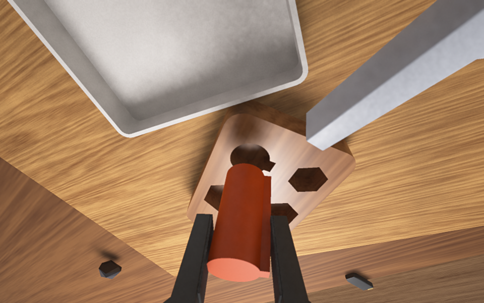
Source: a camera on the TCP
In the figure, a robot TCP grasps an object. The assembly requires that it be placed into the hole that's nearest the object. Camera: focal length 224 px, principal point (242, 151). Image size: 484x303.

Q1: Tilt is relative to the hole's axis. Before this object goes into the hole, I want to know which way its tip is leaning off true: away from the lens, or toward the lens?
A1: Toward the lens

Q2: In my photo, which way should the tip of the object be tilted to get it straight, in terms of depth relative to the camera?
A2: Away from the camera

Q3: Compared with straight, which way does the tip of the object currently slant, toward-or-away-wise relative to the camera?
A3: Toward the camera

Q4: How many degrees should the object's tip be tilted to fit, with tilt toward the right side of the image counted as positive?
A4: -2.6°

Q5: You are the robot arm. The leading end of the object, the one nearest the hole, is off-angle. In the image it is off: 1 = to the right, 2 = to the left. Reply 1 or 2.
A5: 1

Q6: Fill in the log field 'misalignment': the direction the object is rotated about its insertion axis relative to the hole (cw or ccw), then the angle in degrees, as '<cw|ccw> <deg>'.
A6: ccw 21.7

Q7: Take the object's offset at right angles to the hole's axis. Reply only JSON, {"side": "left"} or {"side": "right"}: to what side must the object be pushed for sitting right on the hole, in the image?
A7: {"side": "right"}

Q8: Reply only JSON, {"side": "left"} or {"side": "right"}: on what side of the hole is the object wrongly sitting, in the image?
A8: {"side": "left"}

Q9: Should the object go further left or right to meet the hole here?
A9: right
